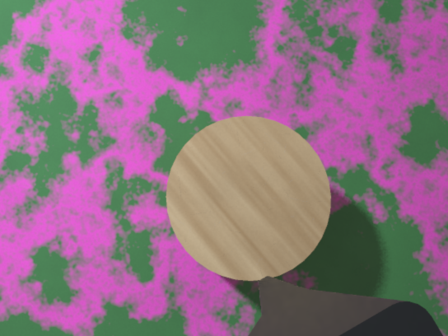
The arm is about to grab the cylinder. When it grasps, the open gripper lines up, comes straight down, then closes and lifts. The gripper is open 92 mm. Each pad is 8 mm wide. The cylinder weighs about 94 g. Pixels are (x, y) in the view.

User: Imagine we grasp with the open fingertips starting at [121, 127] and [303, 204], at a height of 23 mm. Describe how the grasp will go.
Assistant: A finger hits the cylinder on the way in.
